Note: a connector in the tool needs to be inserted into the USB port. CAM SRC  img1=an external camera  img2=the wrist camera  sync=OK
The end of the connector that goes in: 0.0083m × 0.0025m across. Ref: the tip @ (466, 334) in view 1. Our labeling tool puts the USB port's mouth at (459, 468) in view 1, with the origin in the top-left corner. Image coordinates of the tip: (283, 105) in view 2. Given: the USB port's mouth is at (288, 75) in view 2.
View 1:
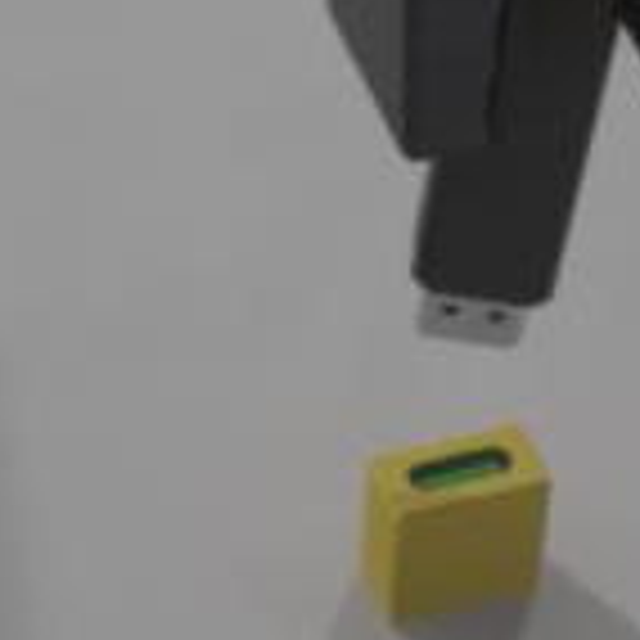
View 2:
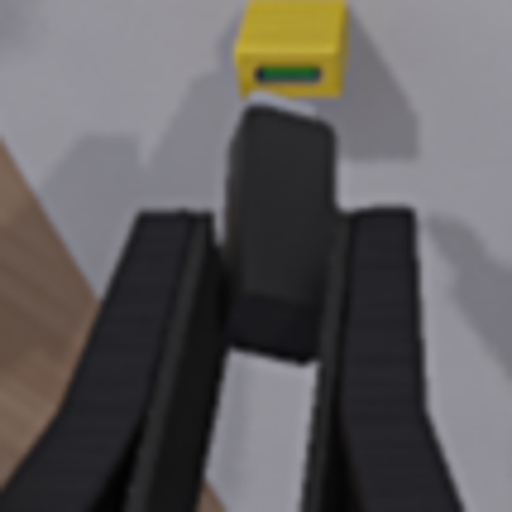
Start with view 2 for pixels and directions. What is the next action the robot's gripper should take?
Swing the connector's tail end 6° left and 2° to the far side, pivoting on its tip. Roll it 24° counterclockwise, as seen from its tail end. Move the connector 3 mm to the far side. Then push it straight in.
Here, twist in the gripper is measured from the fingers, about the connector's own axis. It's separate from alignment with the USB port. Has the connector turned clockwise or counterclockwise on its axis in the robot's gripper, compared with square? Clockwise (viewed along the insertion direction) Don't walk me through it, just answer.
Clockwise
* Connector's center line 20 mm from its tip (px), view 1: (512, 135)
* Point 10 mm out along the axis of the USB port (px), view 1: (469, 379)
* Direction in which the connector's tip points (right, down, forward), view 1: [-0.16, 0.69, 0.71]
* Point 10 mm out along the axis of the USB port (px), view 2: (278, 121)
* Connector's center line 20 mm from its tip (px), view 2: (280, 209)
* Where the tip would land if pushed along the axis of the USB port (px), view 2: (294, 52)
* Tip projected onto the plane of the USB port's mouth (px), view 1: (456, 436)
